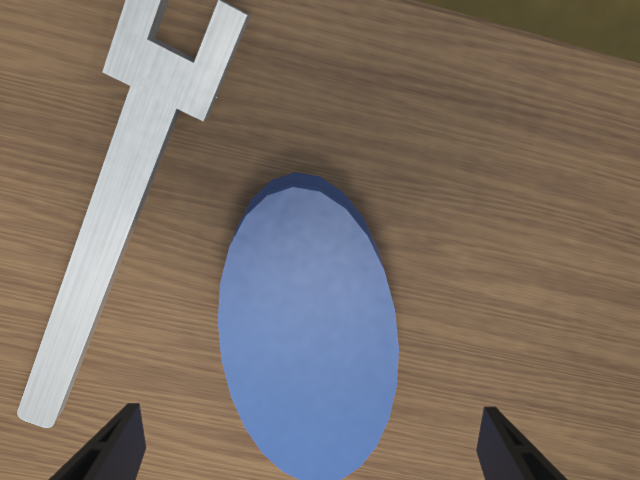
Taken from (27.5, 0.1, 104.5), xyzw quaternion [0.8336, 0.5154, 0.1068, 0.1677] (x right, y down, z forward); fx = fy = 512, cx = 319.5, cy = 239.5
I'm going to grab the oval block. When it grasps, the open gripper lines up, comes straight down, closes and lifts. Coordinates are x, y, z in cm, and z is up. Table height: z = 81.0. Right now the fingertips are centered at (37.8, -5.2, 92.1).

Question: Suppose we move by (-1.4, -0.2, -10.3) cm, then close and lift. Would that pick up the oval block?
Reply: Yes

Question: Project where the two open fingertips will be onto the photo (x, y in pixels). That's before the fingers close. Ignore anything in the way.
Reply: (190, 253) and (405, 256)

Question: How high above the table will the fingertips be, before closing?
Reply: 0.7 cm

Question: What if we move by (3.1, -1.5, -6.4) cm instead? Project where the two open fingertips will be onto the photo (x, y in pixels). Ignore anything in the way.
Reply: (198, 382) and (430, 384)

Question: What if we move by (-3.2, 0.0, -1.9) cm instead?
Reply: (105, 314) and (429, 317)
